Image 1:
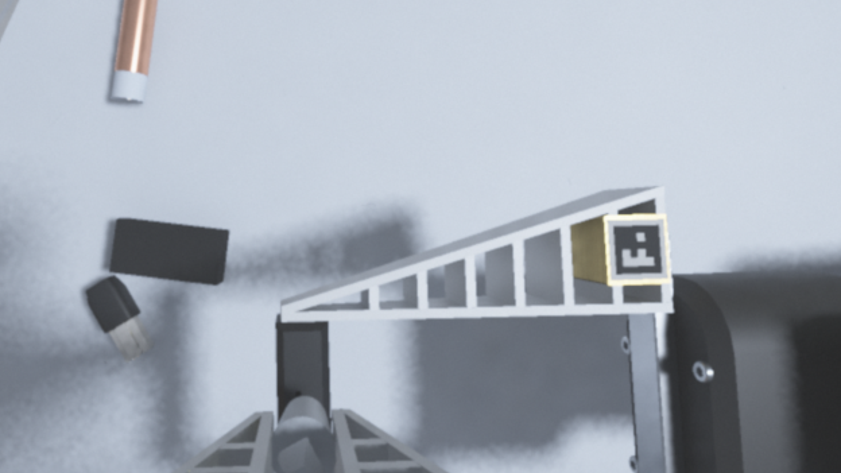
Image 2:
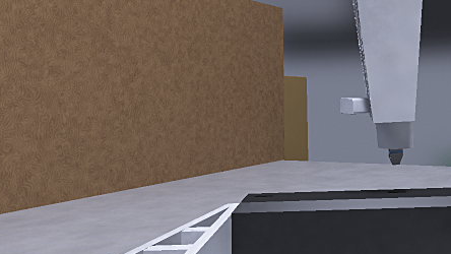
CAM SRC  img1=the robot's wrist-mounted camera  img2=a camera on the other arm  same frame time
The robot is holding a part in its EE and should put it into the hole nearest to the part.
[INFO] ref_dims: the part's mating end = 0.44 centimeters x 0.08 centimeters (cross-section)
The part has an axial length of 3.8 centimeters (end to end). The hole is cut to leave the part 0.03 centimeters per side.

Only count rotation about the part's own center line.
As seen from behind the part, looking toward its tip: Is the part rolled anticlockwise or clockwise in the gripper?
anticlockwise
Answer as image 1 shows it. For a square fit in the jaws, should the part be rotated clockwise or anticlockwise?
clockwise
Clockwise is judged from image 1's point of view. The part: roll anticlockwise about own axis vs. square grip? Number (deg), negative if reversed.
27.2
